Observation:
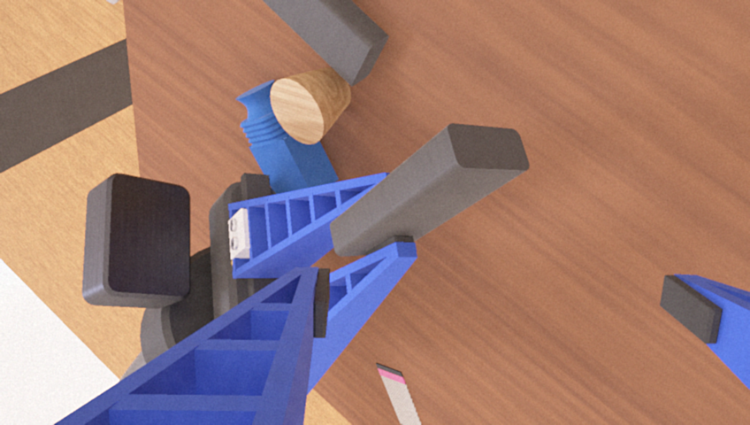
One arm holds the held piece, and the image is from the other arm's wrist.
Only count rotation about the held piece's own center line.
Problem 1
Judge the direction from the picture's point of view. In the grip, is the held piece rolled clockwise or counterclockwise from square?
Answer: counterclockwise
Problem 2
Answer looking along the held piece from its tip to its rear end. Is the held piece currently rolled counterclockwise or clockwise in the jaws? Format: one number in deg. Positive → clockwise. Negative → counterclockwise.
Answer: -4
